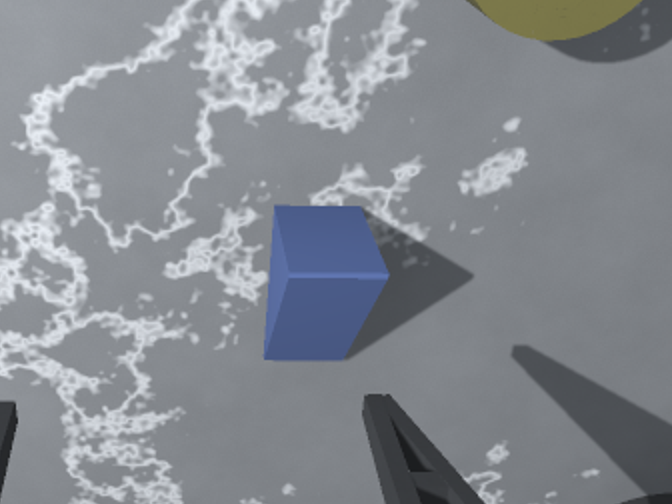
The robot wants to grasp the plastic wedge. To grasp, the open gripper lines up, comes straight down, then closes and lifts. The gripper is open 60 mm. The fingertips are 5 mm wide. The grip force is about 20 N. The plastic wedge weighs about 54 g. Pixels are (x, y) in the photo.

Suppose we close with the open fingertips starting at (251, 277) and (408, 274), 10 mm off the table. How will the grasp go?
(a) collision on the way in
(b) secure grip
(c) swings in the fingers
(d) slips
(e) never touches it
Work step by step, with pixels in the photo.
Way in: clear.
The fingers overlap it by 25 mm from their tips.
Width at the pads: 32 mm
Once gripped, the pads press on it head-on.
Weight: about 54 g
Center of mass: (317, 285), 0 mm horizontally from the middle of where it's gripped
The pads can hold that.
Answer: b
